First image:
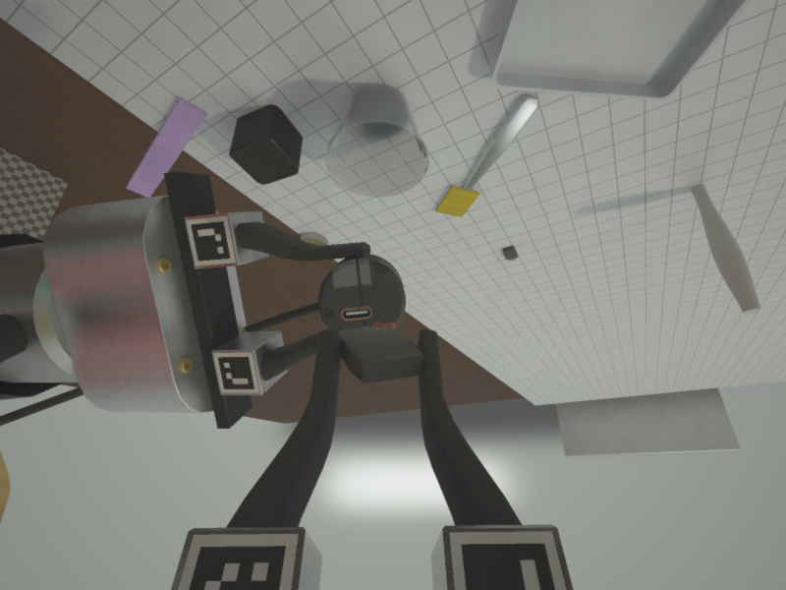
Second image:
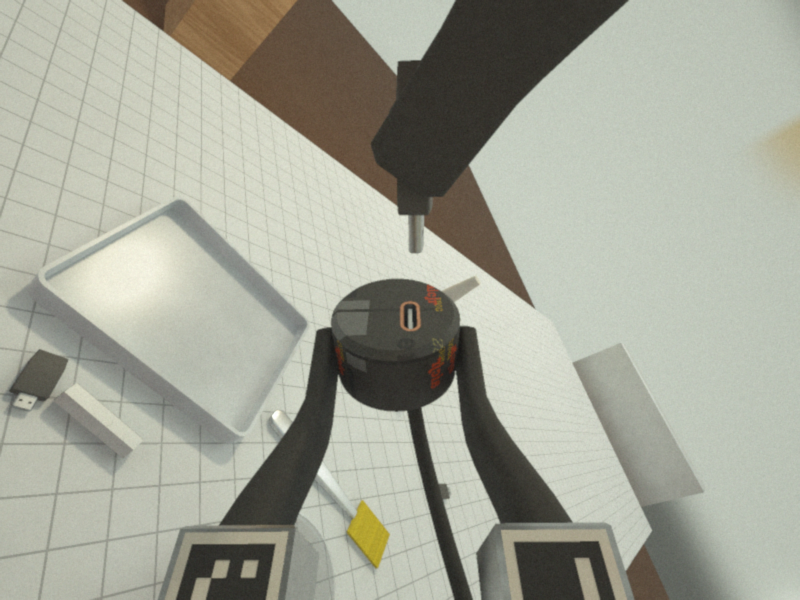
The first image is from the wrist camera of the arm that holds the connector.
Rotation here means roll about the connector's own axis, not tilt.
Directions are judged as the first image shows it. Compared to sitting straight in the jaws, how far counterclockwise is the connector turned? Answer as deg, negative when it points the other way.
0
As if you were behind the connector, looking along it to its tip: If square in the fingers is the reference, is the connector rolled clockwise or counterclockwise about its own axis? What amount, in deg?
0 degrees
